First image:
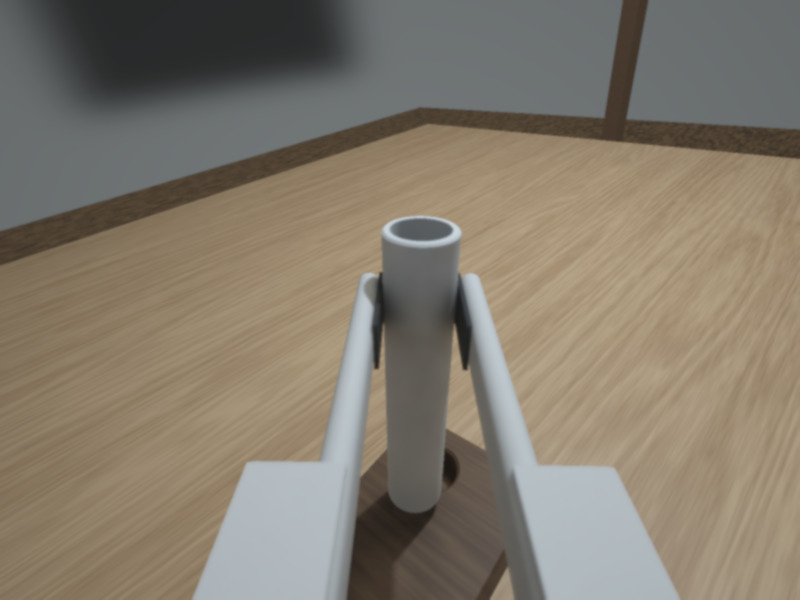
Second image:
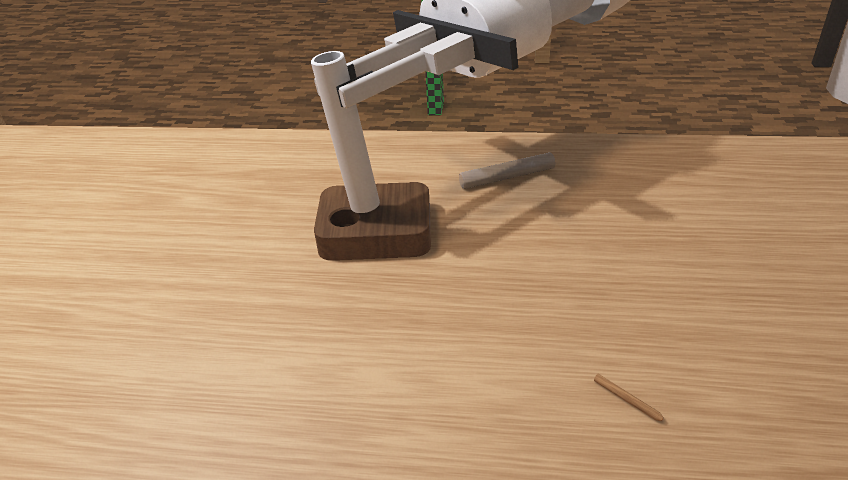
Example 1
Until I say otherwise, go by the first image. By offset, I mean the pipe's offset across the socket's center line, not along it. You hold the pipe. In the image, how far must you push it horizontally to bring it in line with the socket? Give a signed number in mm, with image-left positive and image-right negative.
-9 mm
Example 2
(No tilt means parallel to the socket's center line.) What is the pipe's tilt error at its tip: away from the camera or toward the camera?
The tip is off by 2.7° toward the camera.
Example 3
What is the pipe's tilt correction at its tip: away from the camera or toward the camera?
The tip needs 2.7° away from the camera.
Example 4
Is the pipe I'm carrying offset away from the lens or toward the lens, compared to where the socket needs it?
It's offset toward the lens.
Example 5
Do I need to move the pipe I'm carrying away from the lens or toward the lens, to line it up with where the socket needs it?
I need to move it away from the lens.
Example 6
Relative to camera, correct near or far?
Far
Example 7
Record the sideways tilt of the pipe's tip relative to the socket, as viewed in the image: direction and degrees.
Left, 6.4°
